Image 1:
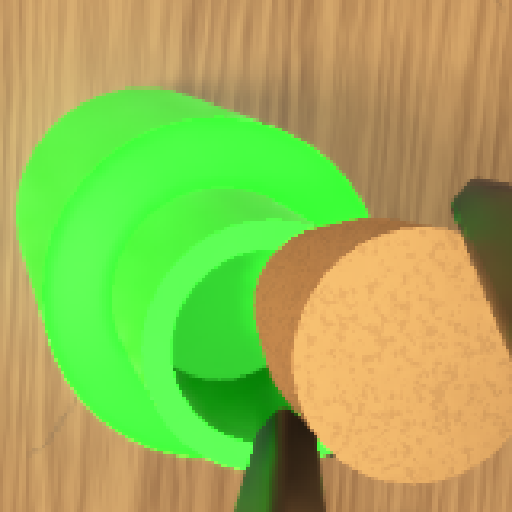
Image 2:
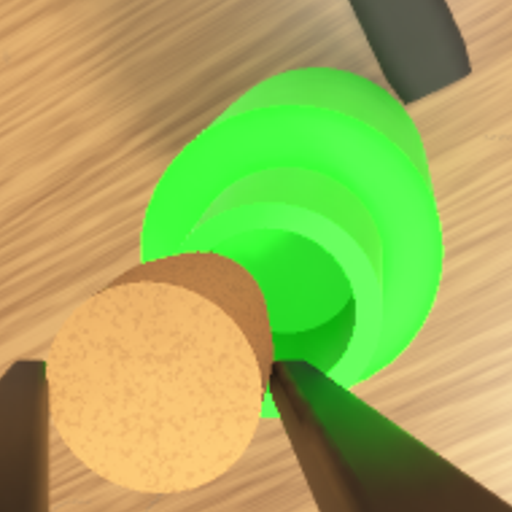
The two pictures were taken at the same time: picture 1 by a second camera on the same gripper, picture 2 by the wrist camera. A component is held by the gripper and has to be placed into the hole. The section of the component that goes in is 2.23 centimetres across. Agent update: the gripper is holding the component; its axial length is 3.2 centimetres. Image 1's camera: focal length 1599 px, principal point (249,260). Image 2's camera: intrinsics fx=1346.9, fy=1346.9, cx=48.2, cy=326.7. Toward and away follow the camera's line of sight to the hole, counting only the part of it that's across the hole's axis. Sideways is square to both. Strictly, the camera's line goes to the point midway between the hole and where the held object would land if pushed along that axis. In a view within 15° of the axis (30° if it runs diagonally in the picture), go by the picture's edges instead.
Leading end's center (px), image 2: (201,316)
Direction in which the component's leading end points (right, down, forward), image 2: [0.27, -0.25, 0.93]
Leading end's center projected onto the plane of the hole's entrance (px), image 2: (207,303)
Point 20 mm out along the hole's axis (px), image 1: (307,387)
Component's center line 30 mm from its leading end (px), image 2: (155,383)
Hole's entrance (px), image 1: (269,347)
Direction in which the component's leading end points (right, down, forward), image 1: [-0.20, -0.12, 0.97]
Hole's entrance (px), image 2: (268,312)

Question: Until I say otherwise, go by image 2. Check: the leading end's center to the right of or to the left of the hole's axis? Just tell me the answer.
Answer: Left

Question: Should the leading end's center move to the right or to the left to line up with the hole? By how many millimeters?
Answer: Right, 7.9 mm
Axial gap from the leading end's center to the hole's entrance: 6.7 mm
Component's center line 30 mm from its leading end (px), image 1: (412,352)
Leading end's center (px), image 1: (329,303)
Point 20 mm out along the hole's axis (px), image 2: (254,353)
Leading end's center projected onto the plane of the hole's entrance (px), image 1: (315,292)

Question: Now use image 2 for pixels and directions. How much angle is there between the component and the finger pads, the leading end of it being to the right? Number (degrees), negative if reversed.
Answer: 16

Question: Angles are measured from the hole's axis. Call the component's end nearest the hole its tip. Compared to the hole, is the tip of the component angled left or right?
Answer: Right.

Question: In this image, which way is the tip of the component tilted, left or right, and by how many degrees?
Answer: Right, 2 degrees

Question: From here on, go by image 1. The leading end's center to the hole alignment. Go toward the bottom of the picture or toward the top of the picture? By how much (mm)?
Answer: Down, 6.1 mm
